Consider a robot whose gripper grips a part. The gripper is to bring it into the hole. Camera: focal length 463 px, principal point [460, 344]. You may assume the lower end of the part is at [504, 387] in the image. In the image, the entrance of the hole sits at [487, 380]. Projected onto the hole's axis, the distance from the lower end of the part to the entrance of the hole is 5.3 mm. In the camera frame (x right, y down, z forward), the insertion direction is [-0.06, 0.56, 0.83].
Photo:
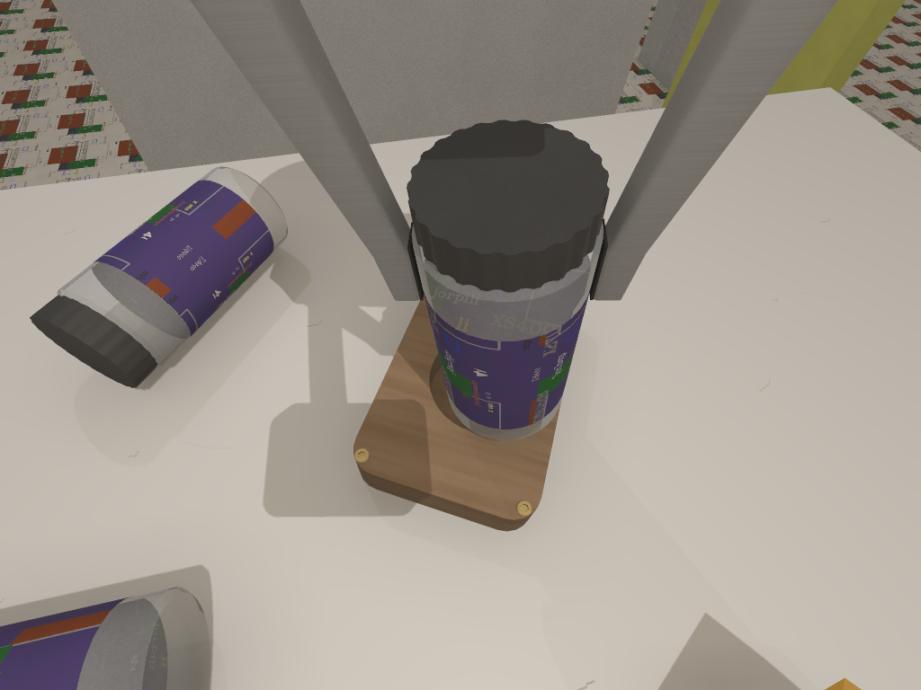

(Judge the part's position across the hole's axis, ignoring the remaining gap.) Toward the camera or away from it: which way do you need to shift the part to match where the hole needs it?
Away
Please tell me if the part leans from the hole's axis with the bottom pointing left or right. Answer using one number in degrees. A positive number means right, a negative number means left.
6.9
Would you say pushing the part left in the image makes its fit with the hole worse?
No
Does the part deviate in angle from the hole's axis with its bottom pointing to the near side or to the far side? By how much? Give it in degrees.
Far side, 4.4°
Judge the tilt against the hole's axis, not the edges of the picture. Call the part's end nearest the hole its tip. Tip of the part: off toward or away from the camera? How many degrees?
Away, 4.4°
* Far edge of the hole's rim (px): [499, 335]
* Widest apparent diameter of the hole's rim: 116 px
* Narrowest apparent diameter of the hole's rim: 100 px
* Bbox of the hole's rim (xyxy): [429, 333, 544, 434]
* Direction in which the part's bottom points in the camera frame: [0.08, 0.52, 0.85]
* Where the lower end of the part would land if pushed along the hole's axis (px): [502, 393]
